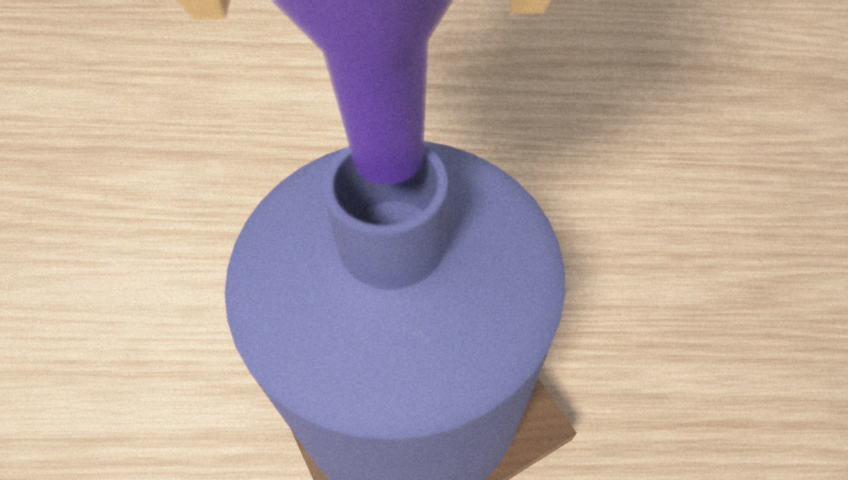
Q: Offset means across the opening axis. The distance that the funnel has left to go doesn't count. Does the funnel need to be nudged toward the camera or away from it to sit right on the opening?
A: Toward it

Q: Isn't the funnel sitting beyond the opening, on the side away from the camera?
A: Yes

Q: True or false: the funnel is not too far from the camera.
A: False

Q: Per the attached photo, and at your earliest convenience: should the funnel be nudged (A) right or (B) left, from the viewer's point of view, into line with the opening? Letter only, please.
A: B

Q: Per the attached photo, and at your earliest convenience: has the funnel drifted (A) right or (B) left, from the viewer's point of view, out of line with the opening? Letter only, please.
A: A
